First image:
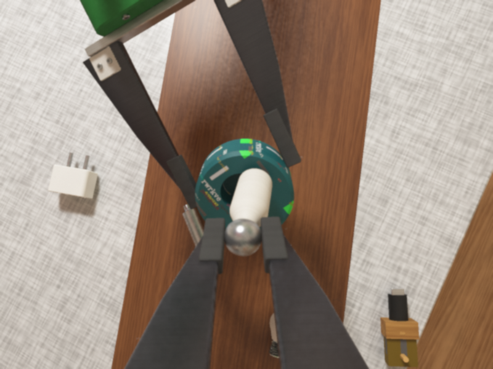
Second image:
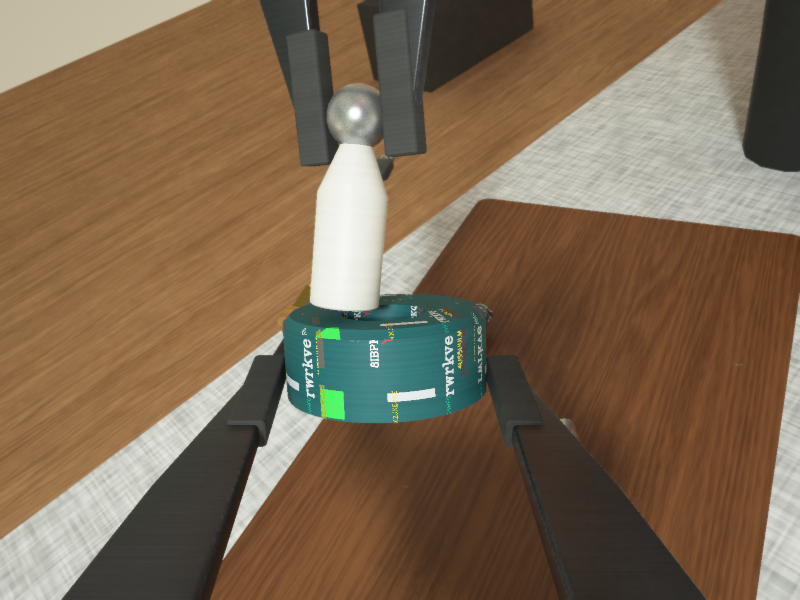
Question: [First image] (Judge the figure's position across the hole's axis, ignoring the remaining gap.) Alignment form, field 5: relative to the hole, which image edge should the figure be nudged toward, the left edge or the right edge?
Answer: Left edge
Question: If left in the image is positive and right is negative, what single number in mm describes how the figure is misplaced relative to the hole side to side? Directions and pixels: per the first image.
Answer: -9 mm
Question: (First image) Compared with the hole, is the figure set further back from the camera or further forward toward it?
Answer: Further forward
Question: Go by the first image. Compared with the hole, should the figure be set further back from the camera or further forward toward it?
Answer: Further back
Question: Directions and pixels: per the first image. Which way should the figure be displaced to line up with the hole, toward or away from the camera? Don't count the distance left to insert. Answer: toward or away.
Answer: away
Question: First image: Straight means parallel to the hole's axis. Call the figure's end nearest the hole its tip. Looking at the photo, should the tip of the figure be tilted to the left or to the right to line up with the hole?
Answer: To the left.
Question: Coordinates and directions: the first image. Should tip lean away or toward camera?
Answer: away
